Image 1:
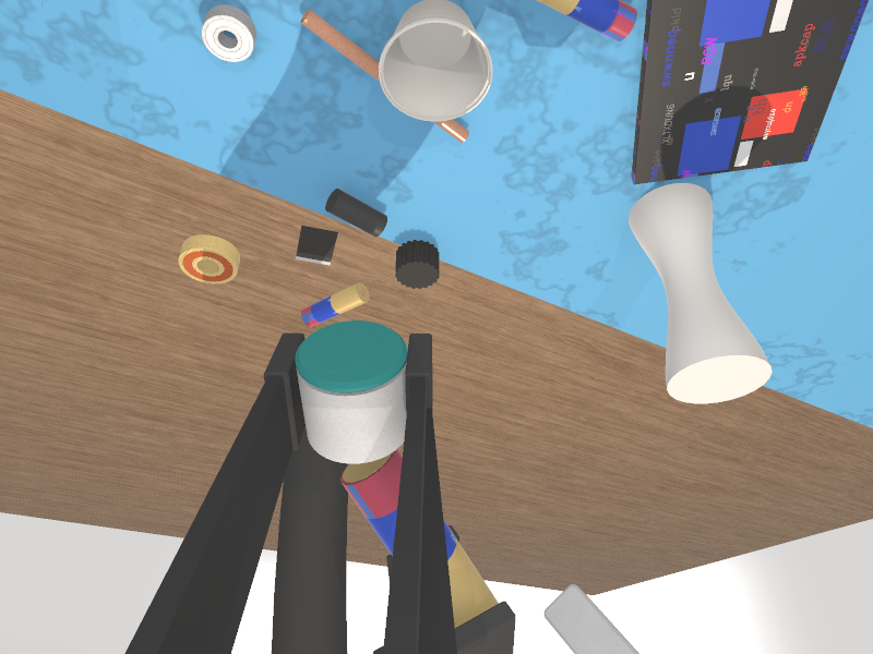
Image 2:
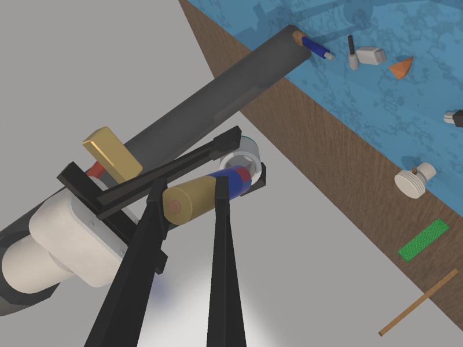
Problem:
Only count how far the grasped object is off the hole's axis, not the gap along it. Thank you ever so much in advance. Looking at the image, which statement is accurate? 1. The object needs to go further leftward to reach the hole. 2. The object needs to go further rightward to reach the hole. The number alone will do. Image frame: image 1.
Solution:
1
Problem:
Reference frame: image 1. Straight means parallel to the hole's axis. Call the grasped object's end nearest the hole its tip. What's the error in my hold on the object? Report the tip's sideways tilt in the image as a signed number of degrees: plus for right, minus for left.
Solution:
-26°
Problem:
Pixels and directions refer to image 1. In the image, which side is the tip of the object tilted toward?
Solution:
Left
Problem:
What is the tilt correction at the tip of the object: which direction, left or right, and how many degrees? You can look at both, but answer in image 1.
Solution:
Right, 26°
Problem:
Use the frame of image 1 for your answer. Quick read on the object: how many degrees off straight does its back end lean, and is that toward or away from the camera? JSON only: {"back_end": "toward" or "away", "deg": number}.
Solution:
{"back_end": "toward", "deg": 21}
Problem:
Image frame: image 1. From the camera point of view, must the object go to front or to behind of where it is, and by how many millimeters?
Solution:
To behind, 1.1 mm
